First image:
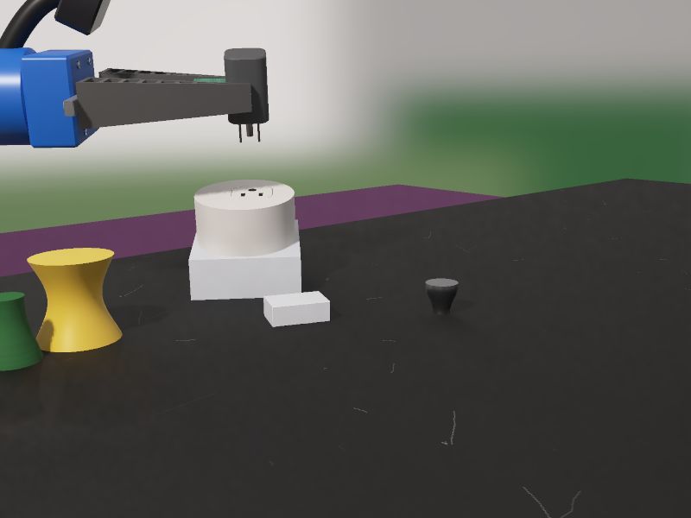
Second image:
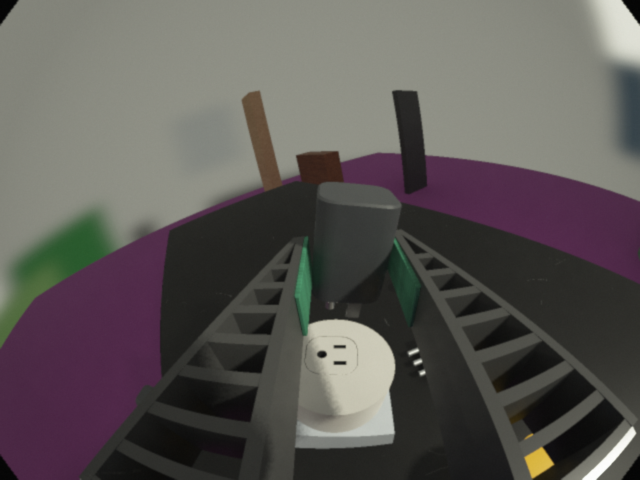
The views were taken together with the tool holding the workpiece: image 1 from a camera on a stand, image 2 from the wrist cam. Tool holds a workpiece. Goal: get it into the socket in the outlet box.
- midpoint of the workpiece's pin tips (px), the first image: x=250, y=138
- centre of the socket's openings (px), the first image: x=252, y=192
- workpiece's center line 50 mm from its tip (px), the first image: x=245, y=67
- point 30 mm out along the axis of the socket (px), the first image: x=250, y=152
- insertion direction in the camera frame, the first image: [0.00, 0.92, 0.38]
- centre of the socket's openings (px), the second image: x=331, y=354
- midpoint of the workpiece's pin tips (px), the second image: x=340, y=307
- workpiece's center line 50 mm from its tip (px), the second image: x=355, y=215
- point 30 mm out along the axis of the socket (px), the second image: x=332, y=322
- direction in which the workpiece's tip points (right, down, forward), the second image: [-0.07, 0.88, 0.47]
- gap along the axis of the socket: 40.9 mm
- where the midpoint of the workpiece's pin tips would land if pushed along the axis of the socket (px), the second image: x=338, y=353
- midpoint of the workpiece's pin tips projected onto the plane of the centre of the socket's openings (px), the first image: x=252, y=194
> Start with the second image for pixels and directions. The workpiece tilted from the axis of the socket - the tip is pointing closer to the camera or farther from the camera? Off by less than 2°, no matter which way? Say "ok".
ok
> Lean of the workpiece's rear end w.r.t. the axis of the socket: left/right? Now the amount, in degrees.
right, 5°
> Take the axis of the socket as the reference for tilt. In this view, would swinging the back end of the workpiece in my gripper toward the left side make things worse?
No
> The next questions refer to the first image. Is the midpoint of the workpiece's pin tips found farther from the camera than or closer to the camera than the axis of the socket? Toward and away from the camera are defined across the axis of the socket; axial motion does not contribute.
closer
